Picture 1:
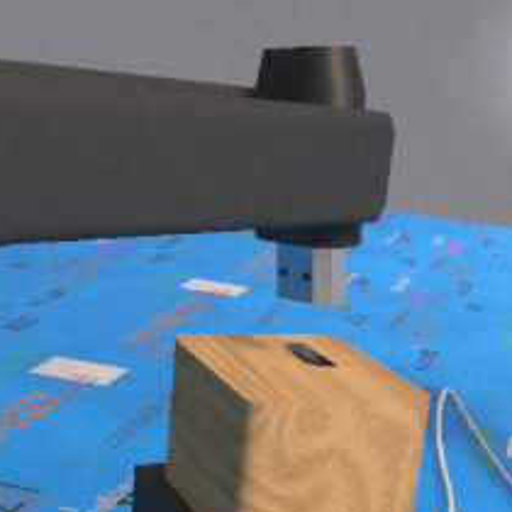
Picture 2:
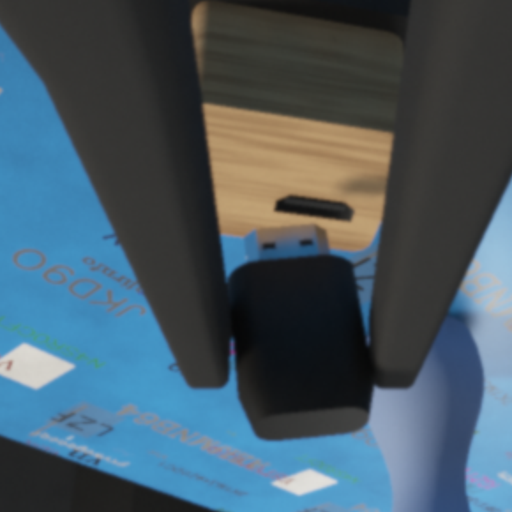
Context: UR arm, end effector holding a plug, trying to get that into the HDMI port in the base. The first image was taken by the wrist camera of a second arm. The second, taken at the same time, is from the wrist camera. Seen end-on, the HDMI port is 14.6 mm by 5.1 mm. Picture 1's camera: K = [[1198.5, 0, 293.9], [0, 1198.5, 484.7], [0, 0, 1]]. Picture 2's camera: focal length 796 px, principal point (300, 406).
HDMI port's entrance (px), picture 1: (307, 354)
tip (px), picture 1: (306, 300)
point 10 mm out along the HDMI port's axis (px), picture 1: (314, 294)
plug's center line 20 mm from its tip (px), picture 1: (307, 168)
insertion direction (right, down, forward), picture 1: [-0.11, 0.93, 0.36]
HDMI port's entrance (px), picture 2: (315, 207)
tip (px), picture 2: (285, 234)
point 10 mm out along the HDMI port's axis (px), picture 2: (315, 251)
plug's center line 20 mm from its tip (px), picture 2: (298, 330)
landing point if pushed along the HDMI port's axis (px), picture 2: (285, 186)
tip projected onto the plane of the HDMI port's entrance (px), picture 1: (299, 365)
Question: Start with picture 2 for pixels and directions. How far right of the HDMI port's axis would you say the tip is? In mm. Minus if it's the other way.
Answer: -5
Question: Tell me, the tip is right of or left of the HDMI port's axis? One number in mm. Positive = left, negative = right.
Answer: 5
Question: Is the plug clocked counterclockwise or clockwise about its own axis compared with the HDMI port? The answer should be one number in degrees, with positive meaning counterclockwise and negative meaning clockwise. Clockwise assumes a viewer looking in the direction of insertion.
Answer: 11
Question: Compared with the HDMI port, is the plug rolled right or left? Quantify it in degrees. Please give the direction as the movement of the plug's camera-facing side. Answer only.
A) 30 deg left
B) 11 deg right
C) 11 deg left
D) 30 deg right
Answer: C
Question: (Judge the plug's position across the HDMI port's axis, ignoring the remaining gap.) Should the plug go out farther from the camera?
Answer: Yes
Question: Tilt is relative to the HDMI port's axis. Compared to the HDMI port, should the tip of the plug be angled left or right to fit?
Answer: Right.
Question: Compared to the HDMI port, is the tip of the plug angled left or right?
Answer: Left.
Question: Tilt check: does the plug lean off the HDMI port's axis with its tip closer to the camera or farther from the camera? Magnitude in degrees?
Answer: 3 deg farther
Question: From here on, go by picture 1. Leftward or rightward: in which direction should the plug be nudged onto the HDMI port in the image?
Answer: Rightward
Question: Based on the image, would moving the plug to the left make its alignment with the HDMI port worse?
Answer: Yes
